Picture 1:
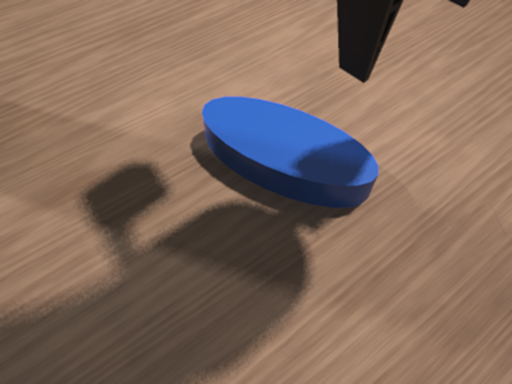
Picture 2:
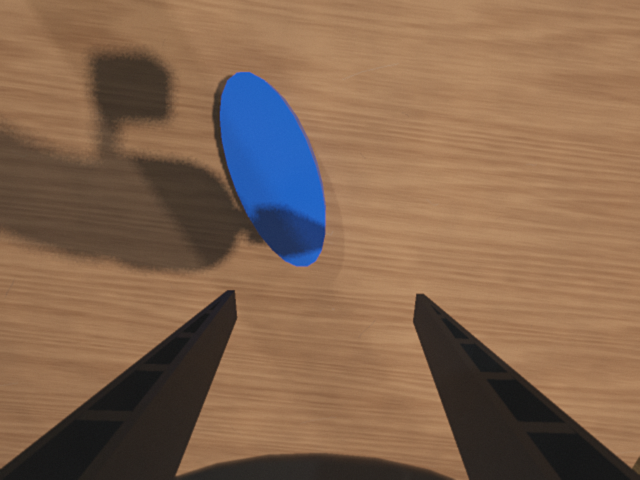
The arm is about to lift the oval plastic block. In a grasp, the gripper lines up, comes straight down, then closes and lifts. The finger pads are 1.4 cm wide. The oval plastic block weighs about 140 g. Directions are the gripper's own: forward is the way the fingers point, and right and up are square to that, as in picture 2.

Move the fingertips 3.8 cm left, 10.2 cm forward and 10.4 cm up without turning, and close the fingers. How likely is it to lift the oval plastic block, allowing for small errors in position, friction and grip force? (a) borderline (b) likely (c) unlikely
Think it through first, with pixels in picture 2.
Open fingertips: (206, 77) and (330, 78)
Their height above the table: 1.2 cm
Way in: clear.
The fingers overlap it by 1.6 cm from their tips.
They meet a corner or a slope.
That's too steep for friction to hold.
Answer: c
